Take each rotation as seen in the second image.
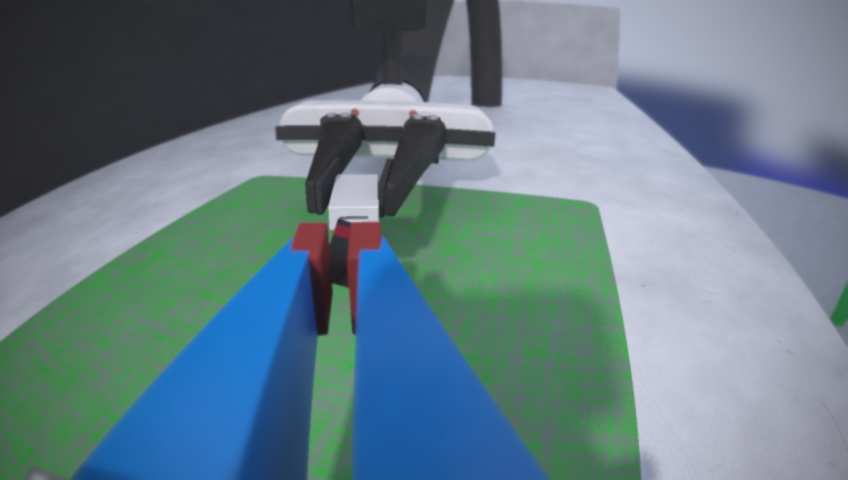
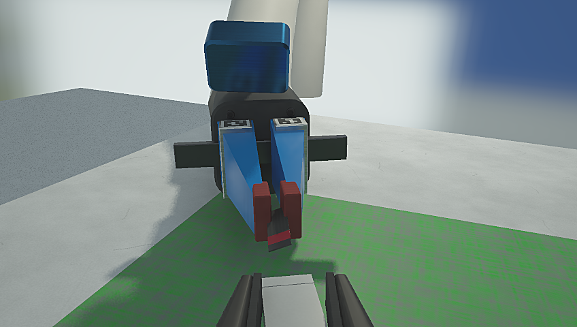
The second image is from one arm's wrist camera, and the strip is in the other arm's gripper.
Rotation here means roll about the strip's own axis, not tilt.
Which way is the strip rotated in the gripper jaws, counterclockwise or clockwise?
counterclockwise
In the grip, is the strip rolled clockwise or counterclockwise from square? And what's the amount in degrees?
counterclockwise, 18°
